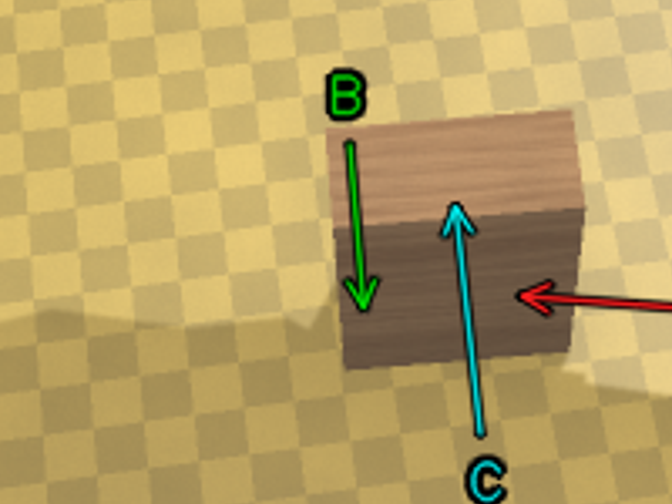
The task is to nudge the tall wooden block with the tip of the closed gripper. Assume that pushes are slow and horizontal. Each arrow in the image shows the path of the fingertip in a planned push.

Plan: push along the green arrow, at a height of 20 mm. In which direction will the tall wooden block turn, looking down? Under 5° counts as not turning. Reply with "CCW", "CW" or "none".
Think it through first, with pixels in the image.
The push goes from (349, 144) to (363, 307).
In the image, it goes mostly down.
The center of mass is at (453, 245). Projected to the push's height, it's at (452, 272).
The push's line passes left of the center of mass.
Pushing down, left of the center of mass, turns it counterclockwise.
Answer: CCW
